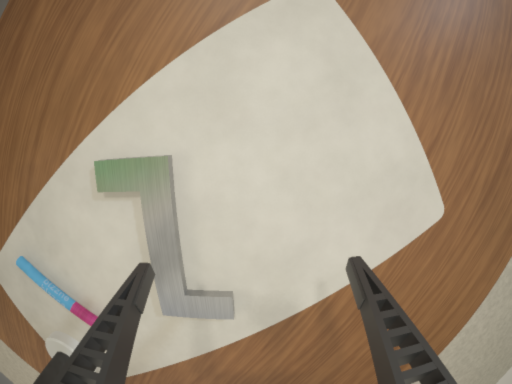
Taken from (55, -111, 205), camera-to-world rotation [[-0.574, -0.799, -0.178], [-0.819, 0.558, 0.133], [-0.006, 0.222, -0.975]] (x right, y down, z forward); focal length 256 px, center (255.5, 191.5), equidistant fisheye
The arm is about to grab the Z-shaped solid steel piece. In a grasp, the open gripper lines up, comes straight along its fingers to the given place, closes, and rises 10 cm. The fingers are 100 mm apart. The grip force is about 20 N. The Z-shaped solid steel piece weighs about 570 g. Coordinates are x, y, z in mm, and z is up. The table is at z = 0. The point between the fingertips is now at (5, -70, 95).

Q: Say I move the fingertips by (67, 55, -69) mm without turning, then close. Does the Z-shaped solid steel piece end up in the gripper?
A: No.
